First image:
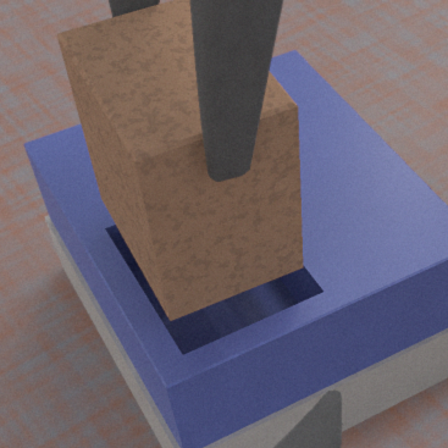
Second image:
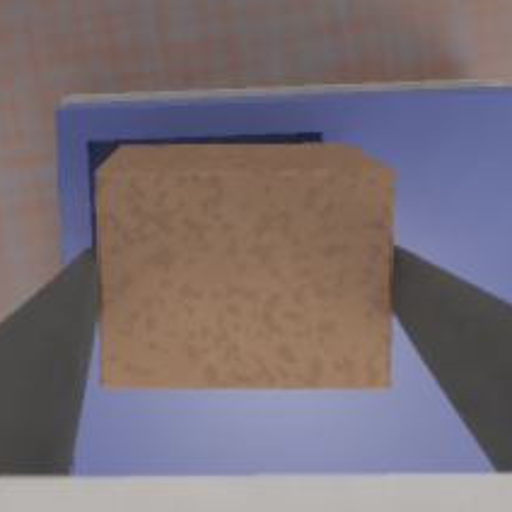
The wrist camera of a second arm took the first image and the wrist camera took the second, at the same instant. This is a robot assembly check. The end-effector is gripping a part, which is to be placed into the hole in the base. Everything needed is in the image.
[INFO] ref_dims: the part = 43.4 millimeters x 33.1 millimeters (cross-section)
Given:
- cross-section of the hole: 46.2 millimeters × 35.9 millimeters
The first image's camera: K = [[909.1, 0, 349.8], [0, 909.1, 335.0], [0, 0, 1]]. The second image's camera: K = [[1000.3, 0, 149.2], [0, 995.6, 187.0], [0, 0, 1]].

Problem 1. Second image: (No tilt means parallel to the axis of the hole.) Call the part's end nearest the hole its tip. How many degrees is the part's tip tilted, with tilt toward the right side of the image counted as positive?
2°
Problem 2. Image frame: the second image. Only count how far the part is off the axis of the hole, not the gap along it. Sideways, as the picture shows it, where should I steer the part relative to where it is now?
Further left
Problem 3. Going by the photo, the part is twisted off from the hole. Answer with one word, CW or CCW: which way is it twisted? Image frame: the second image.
CW
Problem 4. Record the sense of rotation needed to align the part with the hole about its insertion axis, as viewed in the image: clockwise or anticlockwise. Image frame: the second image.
anticlockwise
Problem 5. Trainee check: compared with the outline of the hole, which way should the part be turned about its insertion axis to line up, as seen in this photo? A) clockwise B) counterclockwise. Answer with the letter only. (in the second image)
B
